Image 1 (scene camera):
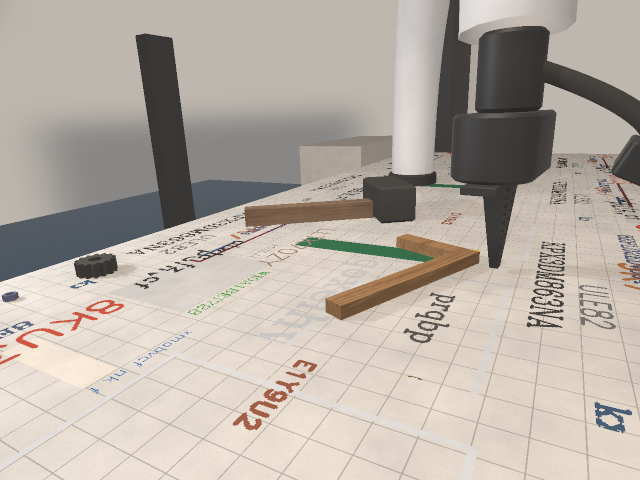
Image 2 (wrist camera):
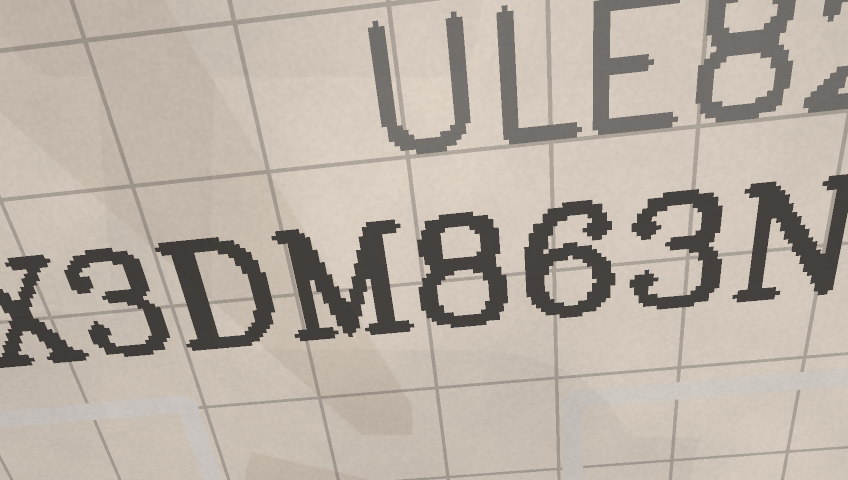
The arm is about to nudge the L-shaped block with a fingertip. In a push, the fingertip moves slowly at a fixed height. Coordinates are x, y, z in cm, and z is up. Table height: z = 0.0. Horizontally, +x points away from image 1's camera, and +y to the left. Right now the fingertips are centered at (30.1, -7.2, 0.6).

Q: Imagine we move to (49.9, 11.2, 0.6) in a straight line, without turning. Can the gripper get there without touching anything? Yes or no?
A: No
